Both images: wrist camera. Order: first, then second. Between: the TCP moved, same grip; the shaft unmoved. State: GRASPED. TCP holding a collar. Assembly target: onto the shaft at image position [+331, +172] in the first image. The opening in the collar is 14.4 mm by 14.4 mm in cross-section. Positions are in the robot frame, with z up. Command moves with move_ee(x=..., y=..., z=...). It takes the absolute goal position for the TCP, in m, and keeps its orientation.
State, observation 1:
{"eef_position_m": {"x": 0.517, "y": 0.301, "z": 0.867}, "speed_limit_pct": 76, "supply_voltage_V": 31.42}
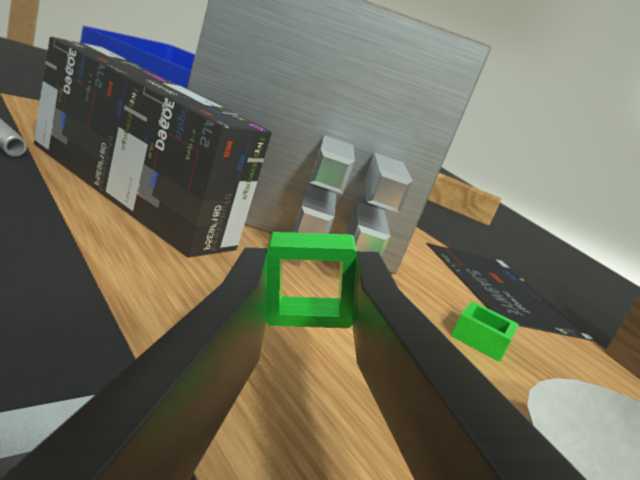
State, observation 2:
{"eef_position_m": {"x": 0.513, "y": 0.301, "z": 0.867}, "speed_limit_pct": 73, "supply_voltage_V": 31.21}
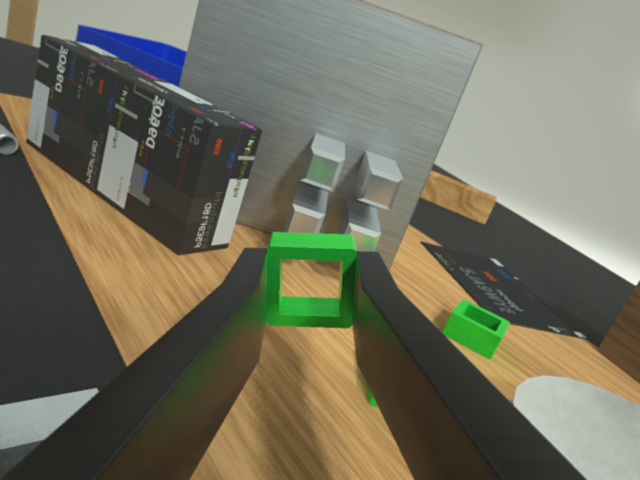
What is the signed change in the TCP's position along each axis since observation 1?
{"x": -0.004, "y": 0.000, "z": 0.000}

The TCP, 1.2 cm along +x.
move_ee(x=0.525, y=0.301, z=0.867)
